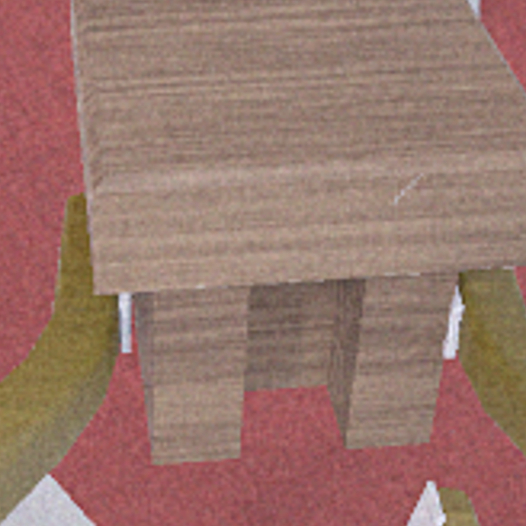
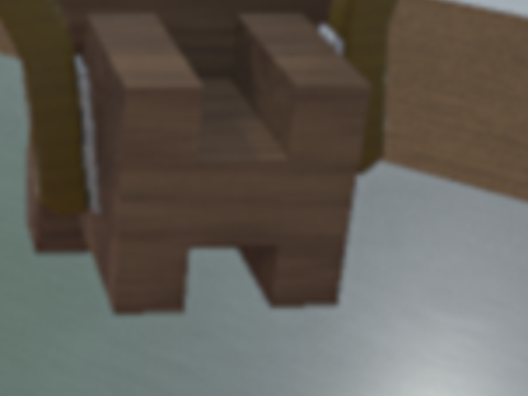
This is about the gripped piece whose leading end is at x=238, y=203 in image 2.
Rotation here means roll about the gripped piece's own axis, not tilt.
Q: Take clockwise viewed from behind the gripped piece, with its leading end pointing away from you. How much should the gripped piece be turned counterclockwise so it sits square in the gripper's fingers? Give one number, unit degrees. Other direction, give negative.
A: -7

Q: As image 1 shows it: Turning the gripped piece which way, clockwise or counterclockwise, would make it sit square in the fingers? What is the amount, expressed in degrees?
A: 7° clockwise
